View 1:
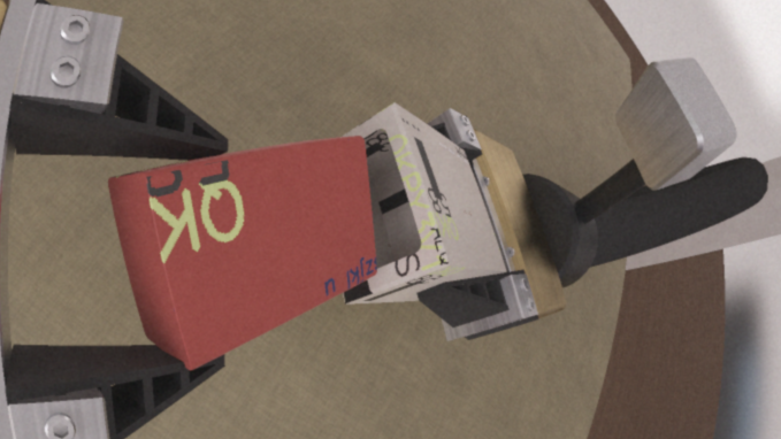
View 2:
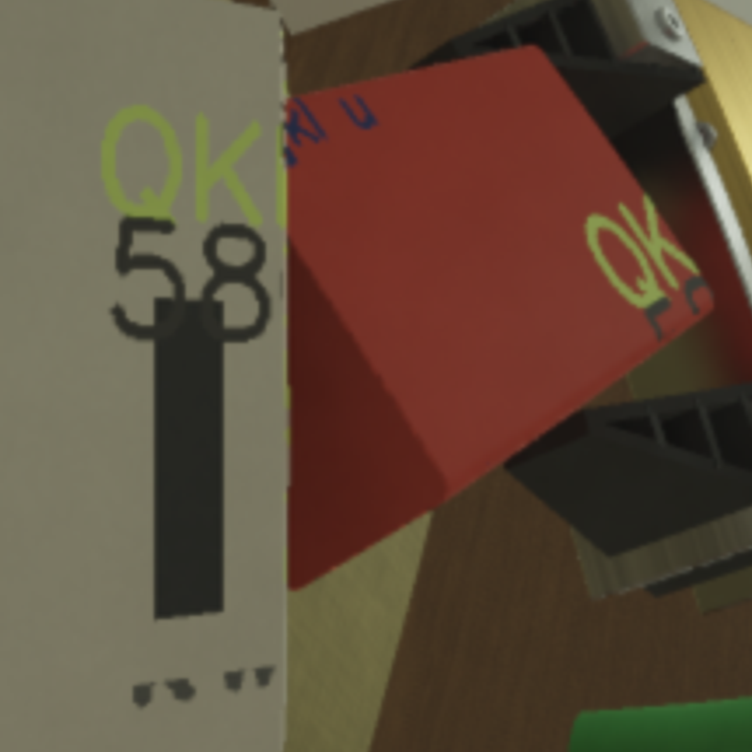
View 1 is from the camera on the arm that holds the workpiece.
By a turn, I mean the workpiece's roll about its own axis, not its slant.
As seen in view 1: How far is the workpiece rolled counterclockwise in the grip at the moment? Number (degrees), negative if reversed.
-7

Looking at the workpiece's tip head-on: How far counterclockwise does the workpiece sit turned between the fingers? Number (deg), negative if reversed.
7
